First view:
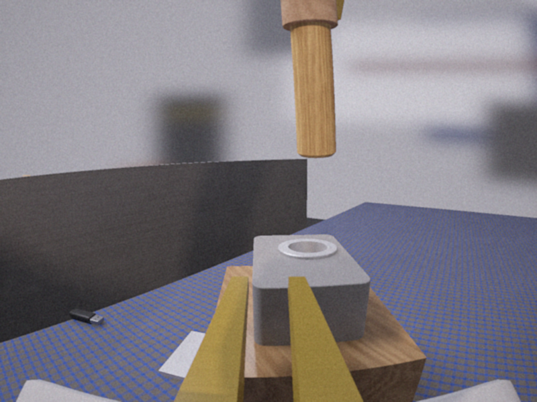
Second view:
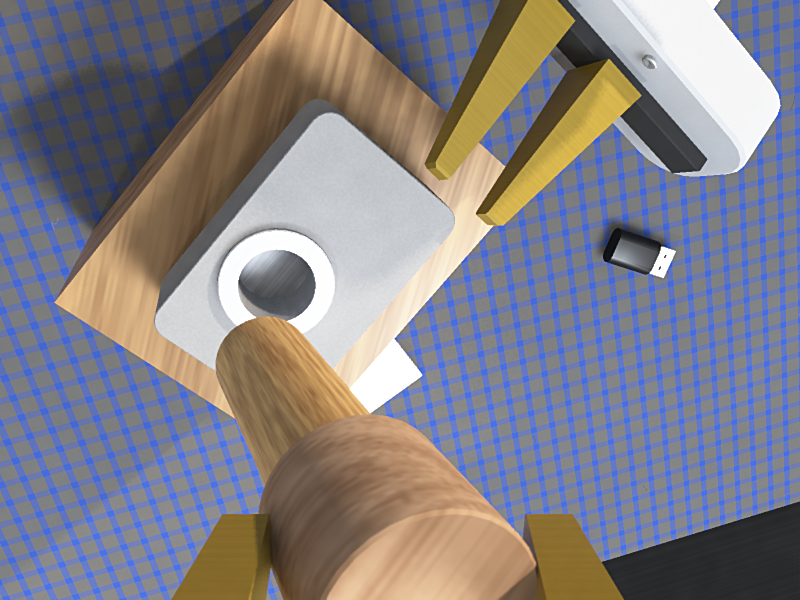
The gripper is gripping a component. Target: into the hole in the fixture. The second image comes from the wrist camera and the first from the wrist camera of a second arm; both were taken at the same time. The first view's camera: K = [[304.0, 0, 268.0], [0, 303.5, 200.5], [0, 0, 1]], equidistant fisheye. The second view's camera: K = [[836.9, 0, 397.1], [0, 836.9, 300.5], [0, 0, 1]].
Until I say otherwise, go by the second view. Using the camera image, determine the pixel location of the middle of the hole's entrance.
(277, 286)

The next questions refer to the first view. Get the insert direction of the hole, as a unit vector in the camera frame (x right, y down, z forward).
[0.01, 0.99, 0.15]

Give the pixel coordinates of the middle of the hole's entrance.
(307, 246)

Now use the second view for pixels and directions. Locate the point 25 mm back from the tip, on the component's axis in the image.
(284, 395)

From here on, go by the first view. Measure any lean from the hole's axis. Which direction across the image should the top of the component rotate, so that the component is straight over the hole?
Right

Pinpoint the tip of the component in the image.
(316, 155)

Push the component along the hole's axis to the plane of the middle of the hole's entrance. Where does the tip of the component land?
(315, 244)

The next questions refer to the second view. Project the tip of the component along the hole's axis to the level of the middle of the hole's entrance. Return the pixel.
(254, 286)

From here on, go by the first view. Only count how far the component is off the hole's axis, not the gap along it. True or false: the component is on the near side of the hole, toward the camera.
False

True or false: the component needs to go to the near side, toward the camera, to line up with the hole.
True

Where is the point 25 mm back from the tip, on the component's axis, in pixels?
(315, 112)

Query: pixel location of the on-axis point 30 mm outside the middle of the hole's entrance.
(308, 197)

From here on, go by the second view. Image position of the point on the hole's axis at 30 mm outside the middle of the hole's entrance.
(283, 322)

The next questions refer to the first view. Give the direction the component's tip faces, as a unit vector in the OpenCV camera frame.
[0.06, 0.94, 0.32]

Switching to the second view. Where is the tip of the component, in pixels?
(262, 360)

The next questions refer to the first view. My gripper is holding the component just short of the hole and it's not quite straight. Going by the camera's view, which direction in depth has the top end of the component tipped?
Toward the camera

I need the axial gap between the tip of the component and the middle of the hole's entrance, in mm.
54.4

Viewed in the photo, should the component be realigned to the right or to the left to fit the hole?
Left

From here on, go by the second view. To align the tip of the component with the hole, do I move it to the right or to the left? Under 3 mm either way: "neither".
Right

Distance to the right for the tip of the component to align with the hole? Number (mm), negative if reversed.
6.8

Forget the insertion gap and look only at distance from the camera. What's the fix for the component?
Move it away from the camera.

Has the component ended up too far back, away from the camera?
No
